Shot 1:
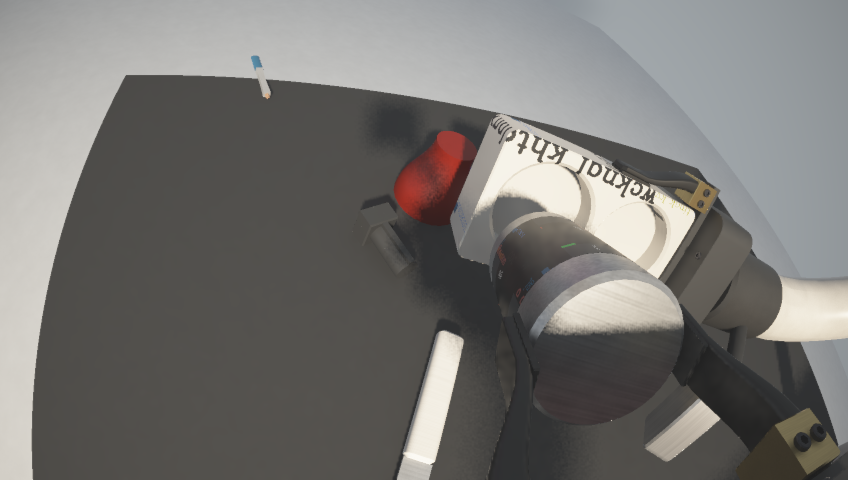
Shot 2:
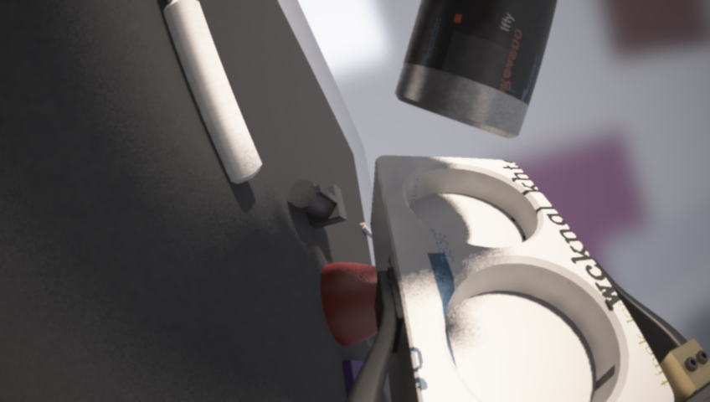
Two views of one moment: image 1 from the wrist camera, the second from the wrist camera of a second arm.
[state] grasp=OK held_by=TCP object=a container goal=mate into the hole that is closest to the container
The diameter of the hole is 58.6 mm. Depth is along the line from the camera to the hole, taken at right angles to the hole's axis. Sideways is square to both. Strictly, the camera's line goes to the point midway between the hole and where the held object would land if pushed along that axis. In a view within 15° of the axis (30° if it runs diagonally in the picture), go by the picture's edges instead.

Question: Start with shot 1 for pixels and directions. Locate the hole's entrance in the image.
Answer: (544, 215)
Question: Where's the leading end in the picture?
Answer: (539, 262)
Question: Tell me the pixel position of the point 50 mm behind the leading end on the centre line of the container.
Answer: (569, 301)
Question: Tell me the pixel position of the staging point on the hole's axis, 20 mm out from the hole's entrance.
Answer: (556, 233)
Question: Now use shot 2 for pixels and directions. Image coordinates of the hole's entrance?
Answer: (475, 197)
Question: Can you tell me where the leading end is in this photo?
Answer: (455, 117)
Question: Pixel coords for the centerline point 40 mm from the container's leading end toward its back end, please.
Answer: (484, 21)
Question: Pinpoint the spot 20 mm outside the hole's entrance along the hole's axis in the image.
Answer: (486, 155)
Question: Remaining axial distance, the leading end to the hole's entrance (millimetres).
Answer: 31.9 mm
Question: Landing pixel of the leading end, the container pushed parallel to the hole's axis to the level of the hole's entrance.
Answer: (442, 187)
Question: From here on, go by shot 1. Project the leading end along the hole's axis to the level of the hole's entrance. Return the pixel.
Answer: (522, 231)
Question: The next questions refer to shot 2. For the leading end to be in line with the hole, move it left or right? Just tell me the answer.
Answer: Right
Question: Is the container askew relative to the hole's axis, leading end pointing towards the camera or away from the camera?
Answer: Towards
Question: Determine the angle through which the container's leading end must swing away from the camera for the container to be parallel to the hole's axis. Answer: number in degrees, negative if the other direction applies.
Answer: 16
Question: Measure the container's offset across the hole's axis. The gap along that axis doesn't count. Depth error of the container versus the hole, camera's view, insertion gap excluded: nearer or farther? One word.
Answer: farther
